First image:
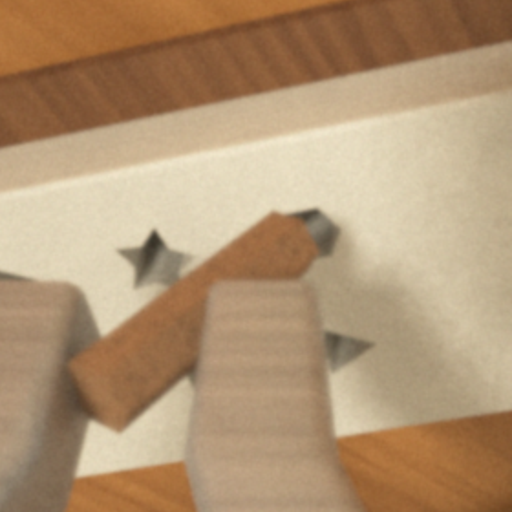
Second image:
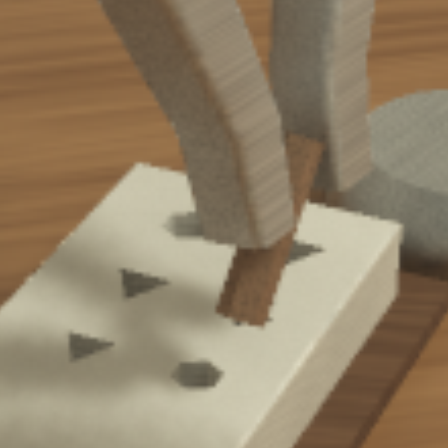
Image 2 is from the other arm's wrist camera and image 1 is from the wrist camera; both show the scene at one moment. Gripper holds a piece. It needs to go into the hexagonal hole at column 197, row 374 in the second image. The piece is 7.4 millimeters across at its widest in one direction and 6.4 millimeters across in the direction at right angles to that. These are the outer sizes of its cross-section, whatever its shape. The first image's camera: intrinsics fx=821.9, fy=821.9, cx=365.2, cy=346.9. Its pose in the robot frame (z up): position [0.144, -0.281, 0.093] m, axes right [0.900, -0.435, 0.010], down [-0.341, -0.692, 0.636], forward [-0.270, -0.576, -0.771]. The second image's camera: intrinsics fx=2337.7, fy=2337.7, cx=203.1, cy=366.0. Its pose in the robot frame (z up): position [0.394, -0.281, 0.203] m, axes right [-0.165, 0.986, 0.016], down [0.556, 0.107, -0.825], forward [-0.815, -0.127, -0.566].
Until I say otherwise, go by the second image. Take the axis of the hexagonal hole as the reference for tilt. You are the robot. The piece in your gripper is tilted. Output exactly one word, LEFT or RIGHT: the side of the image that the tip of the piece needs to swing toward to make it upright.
RIGHT
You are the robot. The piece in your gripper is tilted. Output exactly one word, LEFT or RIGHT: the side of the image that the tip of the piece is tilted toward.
LEFT
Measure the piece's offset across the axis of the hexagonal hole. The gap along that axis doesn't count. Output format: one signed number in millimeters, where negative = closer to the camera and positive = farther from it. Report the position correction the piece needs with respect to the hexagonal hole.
3
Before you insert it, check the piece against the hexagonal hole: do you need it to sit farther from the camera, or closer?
Farther
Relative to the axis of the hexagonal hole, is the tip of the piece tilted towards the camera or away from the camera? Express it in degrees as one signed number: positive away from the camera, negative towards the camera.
-28
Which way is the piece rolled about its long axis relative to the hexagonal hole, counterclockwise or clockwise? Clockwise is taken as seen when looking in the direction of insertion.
Clockwise
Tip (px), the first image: (289, 241)
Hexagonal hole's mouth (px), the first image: (308, 235)
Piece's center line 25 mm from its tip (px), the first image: (116, 381)
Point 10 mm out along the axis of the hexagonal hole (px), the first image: (304, 283)
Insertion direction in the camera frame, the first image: [-0.01, -0.64, 0.77]
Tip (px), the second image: (239, 319)
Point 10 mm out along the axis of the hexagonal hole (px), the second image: (198, 317)
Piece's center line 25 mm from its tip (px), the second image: (294, 152)
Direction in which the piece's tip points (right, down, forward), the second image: [-0.31, 0.94, 0.11]
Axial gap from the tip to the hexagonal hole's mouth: 12 mm
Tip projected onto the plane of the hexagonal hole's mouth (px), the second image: (237, 386)
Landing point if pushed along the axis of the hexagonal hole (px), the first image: (295, 187)
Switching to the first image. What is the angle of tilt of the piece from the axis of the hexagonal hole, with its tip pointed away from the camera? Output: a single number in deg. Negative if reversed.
-6
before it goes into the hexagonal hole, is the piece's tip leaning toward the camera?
yes
